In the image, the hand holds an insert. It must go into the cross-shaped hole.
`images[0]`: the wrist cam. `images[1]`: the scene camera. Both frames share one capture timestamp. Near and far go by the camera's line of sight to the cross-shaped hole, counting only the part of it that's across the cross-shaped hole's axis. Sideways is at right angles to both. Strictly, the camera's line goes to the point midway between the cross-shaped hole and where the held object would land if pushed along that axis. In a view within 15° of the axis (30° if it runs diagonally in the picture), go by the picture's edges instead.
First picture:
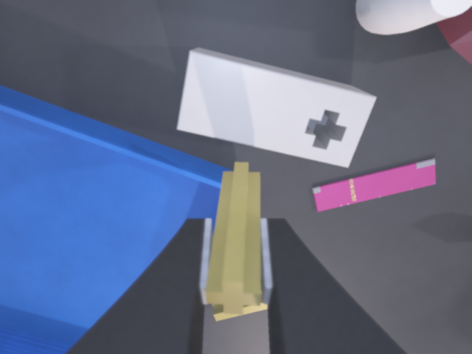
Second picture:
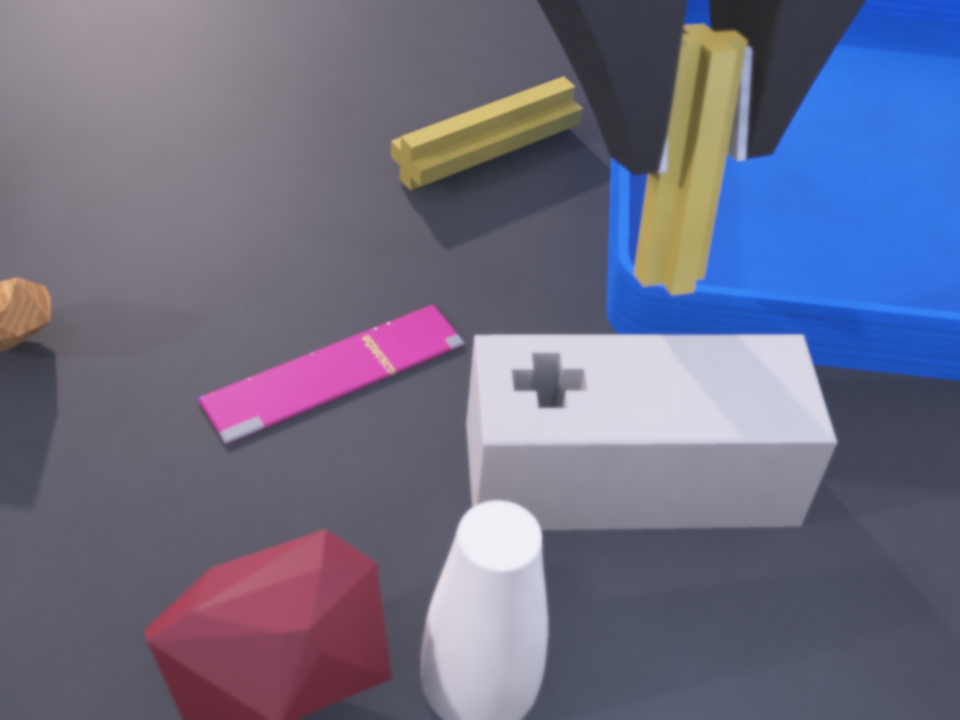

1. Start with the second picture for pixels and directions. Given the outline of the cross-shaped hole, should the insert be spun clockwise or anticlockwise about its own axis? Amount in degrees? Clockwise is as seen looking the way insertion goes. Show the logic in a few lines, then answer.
Across its tip, its midline runs from (638, 280) to (699, 273)
Matched to the cross-shaped hole, that would run from (636, 276) to (701, 277)
So it's rolled about 13° anticlockwise
Answer: 13° clockwise
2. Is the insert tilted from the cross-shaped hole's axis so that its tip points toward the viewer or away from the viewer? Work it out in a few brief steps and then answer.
Tip at (668, 276)
50 mm back along its center line: (703, 65)
If it were straight, that would be at (713, 93)
The difference has a component of 31.4 px away from the viewer
At about 2.9 px/mm, that's 31.4 / 2.9 = 10.8 mm
Its tail end leans asin(10.8 / 50) = 12° that way, so its tip points toward the viewer
Answer: Toward
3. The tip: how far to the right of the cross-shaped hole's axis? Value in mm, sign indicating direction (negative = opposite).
20.9
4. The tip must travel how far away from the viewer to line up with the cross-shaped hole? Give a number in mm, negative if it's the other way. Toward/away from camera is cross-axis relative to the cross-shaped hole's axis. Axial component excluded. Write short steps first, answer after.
The second picture: tip at (668, 276), cross-shaped hole at (549, 379)
The first picture: tip at (241, 177), cross-shaped hole at (325, 130)
Let g be the gap along the axis, d the offset away from the second picture's camera, and s the offset to the right in the second picture
s ≈ 20.9 mm
In the second picture it looks 27.1 mm out along the axis: 0.67 g + 0.74 d - 0.04 s = 27.1
In the first picture it looks -36.9 mm across the axis (right is positive): -0.96 d - 0.27 s = -36.9
Solving: g = 5.7 mm, d = 32.6 mm
Answer: -32.6
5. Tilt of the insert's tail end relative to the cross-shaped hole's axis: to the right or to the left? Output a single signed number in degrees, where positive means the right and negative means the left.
-3
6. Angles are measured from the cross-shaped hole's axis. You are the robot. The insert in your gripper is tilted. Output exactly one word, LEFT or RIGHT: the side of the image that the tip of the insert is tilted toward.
RIGHT
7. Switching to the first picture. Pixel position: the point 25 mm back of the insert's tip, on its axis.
(238, 219)
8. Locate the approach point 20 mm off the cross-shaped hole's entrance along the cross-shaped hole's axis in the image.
(340, 145)
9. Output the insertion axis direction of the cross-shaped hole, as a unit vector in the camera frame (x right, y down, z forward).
[0.00, -0.41, 0.91]
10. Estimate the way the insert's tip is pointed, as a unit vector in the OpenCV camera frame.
[0.06, -0.59, 0.80]
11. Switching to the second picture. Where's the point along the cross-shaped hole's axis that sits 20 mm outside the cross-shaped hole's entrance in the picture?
(560, 314)
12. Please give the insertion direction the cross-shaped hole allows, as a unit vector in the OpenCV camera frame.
[-0.07, 0.67, 0.74]
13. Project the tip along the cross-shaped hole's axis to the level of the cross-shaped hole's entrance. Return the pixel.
(664, 295)
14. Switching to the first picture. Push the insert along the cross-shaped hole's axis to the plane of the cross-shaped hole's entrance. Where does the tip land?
(241, 171)
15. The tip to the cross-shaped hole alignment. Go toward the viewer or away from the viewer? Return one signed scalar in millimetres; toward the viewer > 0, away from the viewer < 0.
3.3
